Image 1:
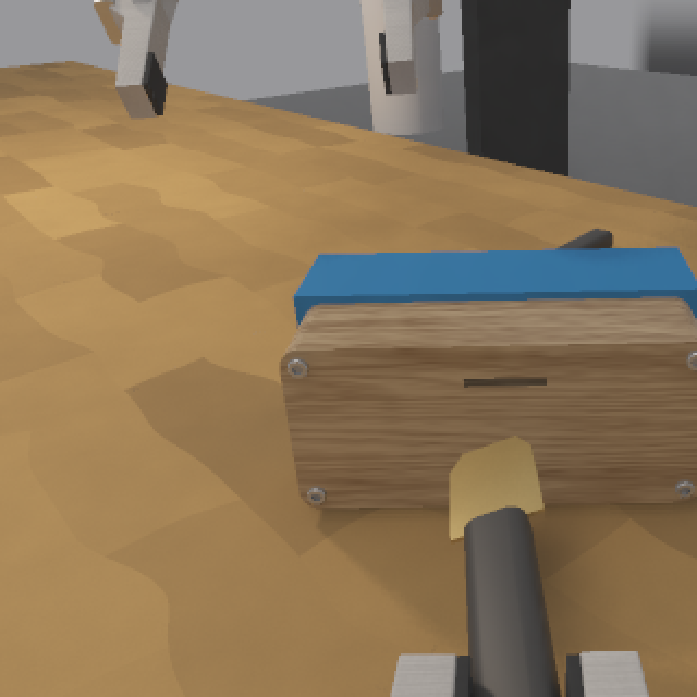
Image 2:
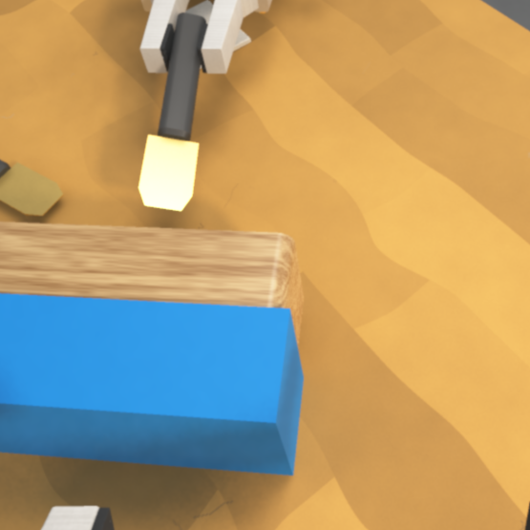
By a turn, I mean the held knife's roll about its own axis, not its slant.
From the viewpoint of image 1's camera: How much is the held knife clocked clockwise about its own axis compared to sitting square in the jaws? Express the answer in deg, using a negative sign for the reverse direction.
-19

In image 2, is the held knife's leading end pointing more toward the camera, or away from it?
Toward
